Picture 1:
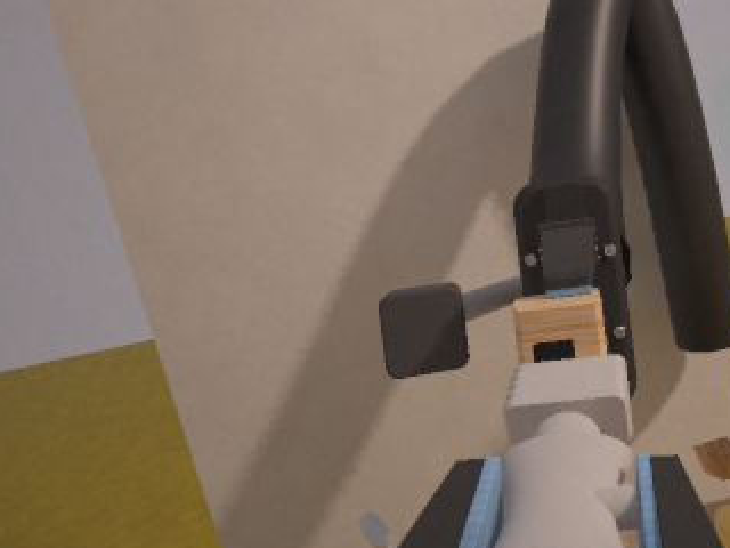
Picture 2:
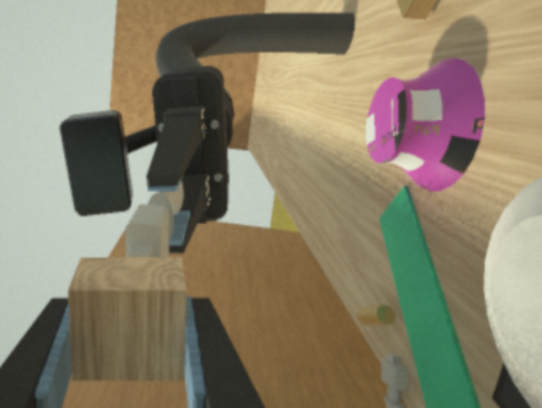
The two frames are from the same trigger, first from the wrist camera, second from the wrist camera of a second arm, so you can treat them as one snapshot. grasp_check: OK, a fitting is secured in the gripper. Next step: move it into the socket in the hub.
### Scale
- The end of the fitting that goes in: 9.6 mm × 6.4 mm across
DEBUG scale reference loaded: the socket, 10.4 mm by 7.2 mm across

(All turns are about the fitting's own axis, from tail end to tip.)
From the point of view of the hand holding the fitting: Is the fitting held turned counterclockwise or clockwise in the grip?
Counterclockwise
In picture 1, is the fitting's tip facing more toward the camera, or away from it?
Away
